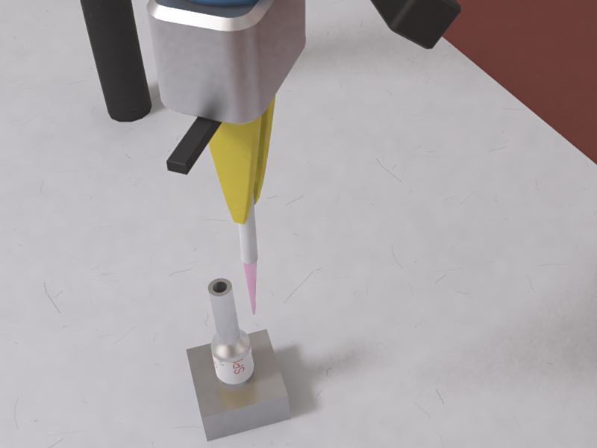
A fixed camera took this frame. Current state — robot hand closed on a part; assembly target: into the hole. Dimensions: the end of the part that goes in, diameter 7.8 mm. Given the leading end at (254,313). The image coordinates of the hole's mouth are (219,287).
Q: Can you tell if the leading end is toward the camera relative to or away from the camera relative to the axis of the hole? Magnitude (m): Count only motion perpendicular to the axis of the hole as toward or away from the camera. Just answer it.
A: toward, 0.0316 m
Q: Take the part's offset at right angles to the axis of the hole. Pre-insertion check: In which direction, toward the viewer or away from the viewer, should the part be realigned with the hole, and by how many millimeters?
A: Away from the viewer, 31.6 mm
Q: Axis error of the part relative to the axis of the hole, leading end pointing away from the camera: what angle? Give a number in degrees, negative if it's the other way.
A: +1.1
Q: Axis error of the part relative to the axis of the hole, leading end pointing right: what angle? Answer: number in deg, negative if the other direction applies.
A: -2.4
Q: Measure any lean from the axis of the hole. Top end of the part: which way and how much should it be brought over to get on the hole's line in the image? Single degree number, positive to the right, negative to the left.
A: -2.4°
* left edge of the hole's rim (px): (212,288)
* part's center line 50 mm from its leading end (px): (249,257)
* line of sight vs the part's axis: 39.2°
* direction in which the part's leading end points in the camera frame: [0.01, 0.71, 0.71]
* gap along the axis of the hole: 0.0063 m
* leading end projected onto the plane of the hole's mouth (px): (255,320)
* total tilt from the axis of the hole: 2.6°
